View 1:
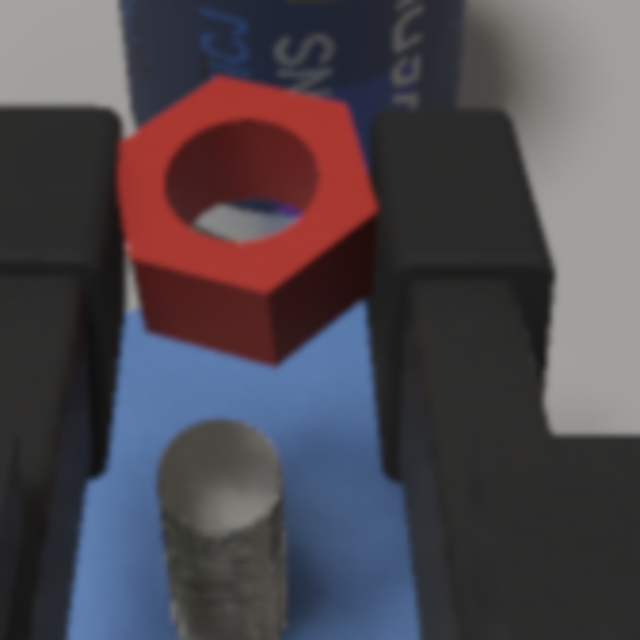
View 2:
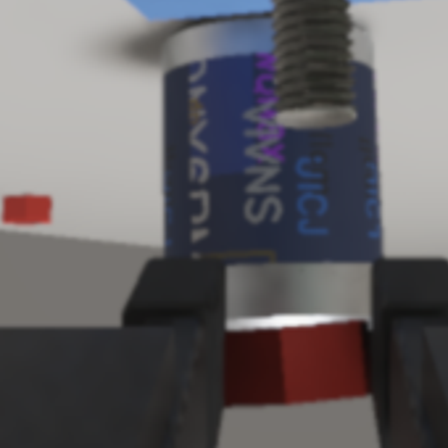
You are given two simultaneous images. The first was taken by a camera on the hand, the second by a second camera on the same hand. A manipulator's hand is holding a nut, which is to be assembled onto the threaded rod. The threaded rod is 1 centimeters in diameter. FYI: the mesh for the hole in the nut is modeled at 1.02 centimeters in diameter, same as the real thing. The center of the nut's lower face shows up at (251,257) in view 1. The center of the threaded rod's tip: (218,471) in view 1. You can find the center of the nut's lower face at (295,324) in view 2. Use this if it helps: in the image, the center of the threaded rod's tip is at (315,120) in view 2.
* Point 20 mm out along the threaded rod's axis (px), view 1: (206,318)
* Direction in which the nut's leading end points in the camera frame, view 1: [0.08, 0.75, 0.66]
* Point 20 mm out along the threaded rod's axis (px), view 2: (322,292)
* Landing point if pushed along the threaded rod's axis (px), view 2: (288,125)
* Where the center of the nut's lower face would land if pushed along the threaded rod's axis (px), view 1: (259,441)
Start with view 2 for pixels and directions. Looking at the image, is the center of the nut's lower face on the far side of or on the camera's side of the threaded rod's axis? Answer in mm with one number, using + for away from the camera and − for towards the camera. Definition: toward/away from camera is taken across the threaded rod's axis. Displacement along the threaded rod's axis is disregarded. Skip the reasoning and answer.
2.5
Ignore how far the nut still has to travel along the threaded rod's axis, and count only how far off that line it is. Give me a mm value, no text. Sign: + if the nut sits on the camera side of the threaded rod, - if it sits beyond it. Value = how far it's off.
-2.5
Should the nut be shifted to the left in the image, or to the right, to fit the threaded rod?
It should be shifted to the right.
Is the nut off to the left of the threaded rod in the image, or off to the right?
It's off to the left.
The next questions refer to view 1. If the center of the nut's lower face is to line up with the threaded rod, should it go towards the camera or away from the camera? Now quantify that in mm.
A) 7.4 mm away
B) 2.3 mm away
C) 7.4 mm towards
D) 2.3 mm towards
D
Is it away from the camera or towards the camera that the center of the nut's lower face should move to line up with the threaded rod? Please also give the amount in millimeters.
2.3 mm towards
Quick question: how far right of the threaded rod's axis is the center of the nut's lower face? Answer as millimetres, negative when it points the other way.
3.3
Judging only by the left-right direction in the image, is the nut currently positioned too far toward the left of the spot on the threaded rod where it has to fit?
No
